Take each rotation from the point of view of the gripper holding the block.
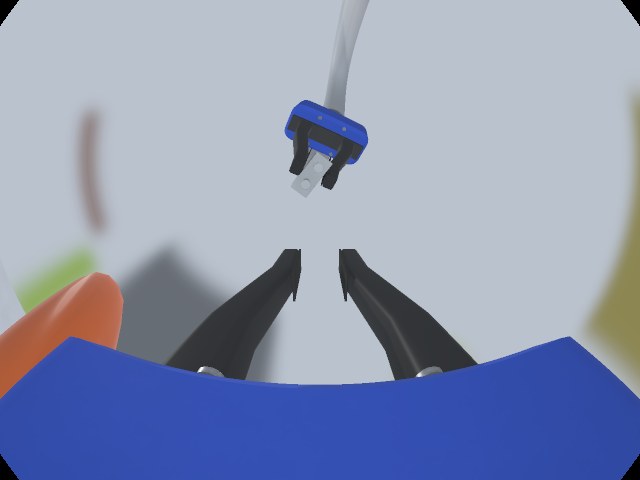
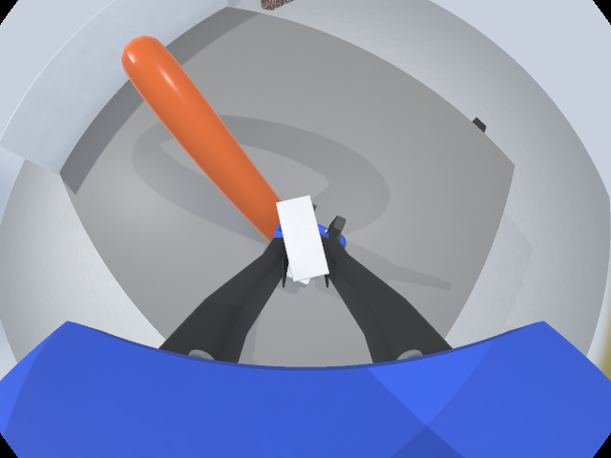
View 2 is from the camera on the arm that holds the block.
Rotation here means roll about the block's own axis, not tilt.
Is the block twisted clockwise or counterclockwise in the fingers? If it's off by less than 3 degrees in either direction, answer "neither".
counterclockwise
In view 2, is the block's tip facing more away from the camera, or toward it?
away
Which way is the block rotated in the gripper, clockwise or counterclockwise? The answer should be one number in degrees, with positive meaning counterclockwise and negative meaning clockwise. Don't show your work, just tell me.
13
